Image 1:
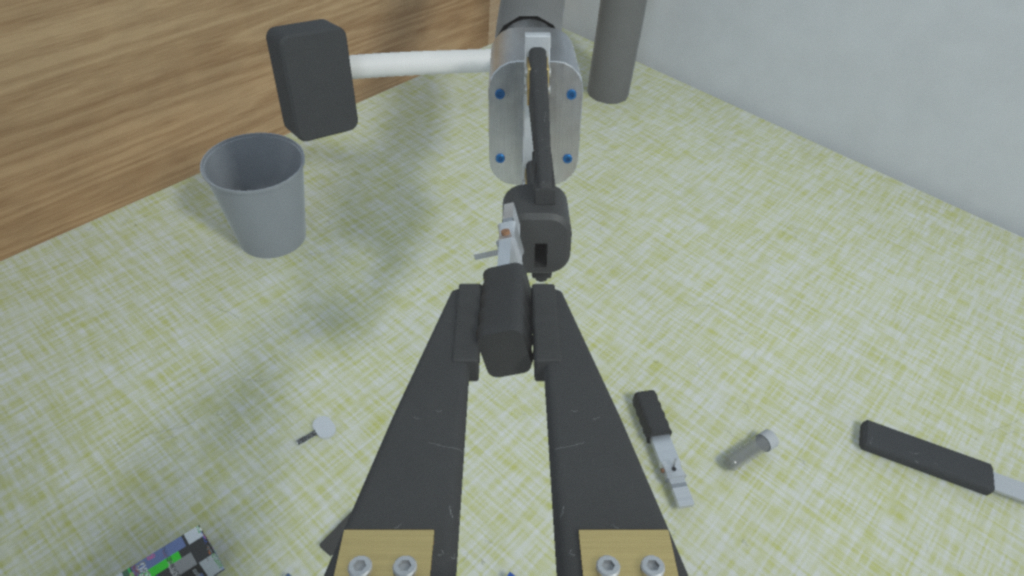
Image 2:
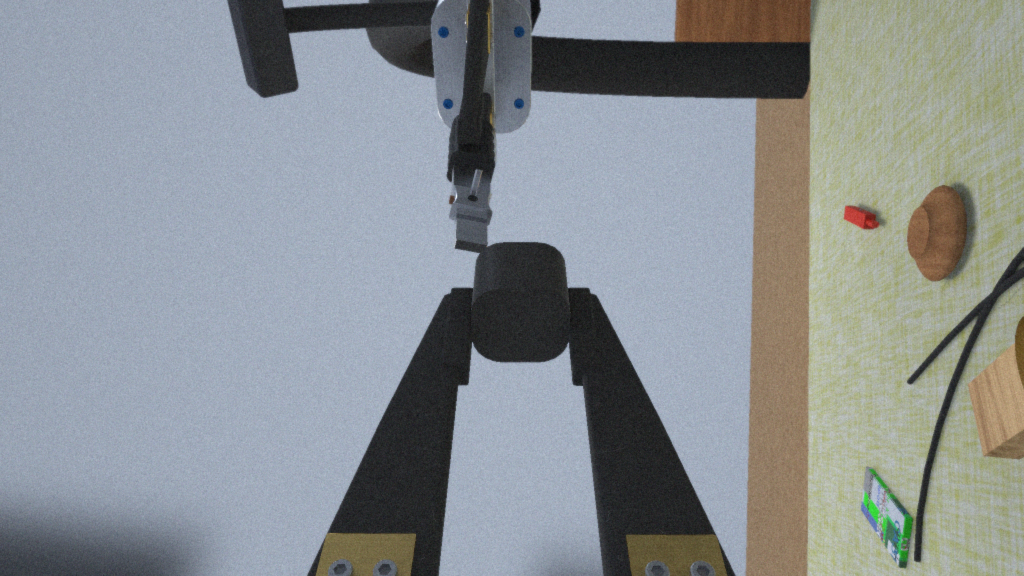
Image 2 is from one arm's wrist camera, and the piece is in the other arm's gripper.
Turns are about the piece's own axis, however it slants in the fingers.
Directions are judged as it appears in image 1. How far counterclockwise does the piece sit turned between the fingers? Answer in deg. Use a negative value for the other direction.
15
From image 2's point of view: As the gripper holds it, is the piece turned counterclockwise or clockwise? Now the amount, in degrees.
Clockwise, 15 deg
